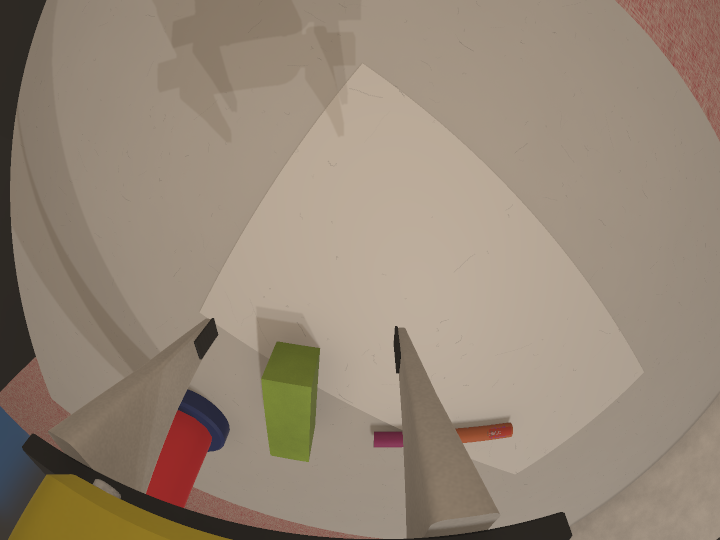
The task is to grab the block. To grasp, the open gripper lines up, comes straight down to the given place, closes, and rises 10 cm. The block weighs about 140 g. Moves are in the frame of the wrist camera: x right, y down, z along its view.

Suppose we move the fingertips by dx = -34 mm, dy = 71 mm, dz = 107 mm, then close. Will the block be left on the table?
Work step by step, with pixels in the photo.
Open fingertips: (244, 393) and (326, 400)
Their height above the table: 38 mm
Way in: clear.
The fingers overlap it by 5 mm from their tips.
Width at the pads: 34 mm
Once gripped, the pads press on it about 5° from head-on.
Weight: about 140 g
Center of mass: (292, 407), 30 mm horizontally from the middle of where it's gripped
The pads can hold that.
Answer: No
